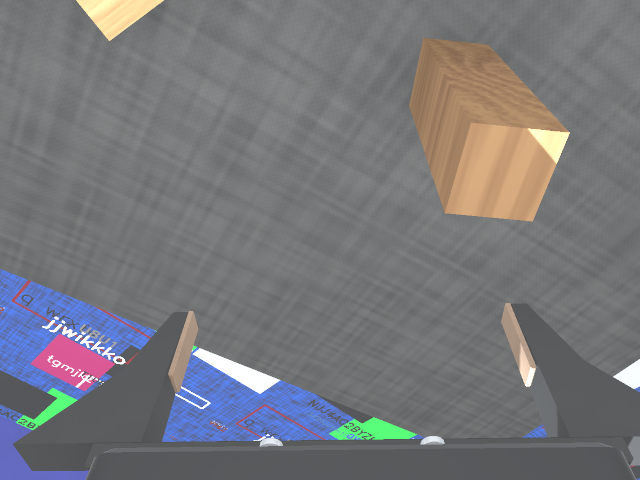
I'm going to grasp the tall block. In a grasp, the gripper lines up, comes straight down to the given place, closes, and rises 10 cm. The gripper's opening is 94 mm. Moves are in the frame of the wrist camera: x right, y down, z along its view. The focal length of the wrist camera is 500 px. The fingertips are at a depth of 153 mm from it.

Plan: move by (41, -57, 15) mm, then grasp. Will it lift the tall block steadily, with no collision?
Yes

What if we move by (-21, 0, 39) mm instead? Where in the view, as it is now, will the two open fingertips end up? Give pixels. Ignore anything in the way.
(168, 303) and (410, 297)

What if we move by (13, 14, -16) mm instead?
(229, 379) and (573, 373)
